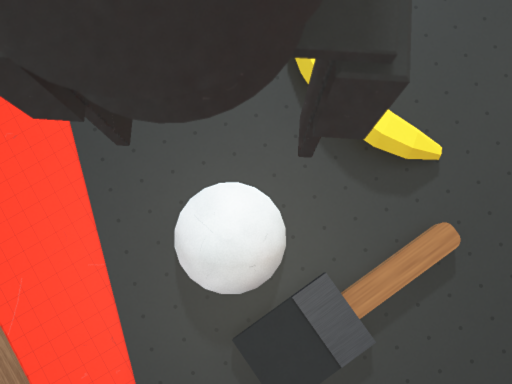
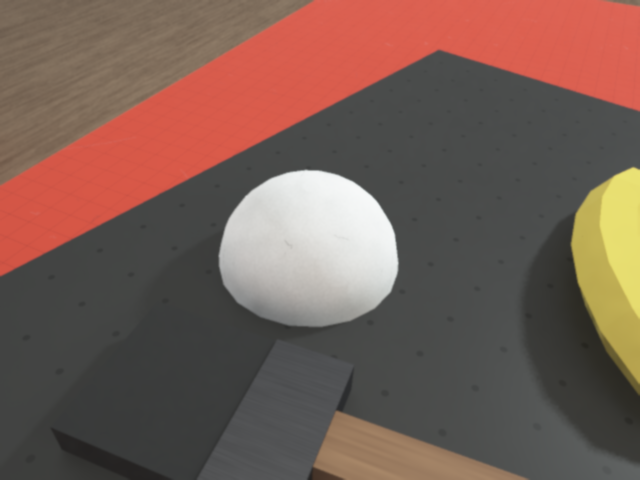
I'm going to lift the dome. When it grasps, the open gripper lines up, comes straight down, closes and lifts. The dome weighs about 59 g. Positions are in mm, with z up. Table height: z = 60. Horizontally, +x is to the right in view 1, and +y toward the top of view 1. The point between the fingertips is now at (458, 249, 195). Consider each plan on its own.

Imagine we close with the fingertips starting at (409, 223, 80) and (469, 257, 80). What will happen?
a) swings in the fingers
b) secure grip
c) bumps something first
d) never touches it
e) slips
e

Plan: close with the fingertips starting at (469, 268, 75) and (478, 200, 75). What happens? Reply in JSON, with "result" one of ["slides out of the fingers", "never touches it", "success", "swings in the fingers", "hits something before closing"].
{"result": "hits something before closing"}

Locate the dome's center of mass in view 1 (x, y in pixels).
(229, 236)

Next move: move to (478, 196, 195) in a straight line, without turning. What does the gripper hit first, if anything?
Nothing

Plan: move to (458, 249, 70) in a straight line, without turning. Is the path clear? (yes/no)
yes

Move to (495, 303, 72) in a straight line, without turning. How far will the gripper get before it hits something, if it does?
About 128 mm

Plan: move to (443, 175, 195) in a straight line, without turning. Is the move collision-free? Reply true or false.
true
